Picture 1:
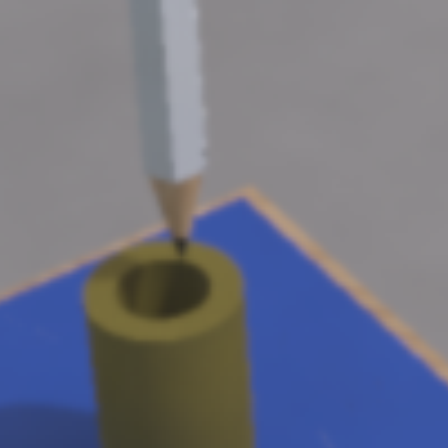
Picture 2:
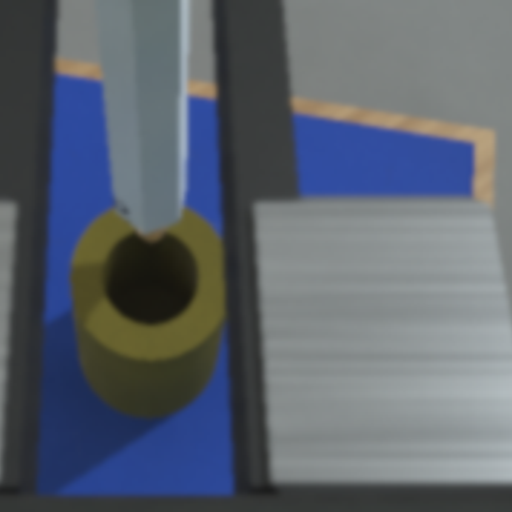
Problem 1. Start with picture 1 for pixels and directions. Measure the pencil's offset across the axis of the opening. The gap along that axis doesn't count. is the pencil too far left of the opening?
no
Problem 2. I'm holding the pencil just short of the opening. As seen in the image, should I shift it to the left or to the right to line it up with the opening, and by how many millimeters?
To the left, 3.1 mm
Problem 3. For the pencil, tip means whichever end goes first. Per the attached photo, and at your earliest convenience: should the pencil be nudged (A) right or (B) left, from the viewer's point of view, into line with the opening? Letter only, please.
B
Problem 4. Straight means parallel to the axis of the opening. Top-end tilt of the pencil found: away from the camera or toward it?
The top end is tilted 2° away from the camera.
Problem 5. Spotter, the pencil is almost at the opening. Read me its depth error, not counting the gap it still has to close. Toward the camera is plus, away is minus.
-2.1 mm
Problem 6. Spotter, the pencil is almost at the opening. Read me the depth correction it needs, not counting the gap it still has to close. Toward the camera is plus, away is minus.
+2.1 mm
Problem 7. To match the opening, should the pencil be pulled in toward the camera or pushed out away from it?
Pulled in
